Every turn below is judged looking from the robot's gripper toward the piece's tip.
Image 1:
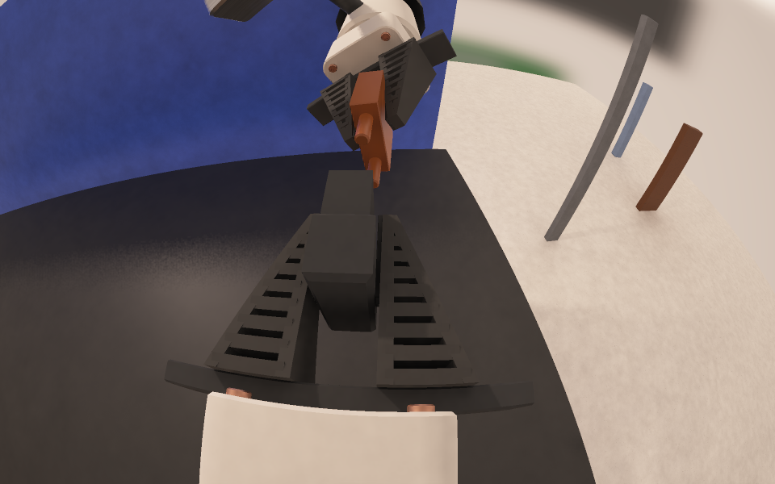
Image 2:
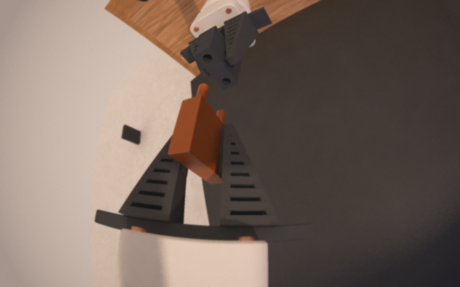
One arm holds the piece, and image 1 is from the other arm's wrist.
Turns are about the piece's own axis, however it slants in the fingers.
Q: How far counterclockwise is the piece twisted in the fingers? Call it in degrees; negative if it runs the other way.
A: +25
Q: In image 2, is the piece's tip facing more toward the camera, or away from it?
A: away
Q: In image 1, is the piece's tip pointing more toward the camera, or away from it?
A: toward
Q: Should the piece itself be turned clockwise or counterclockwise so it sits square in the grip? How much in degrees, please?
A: 25° clockwise
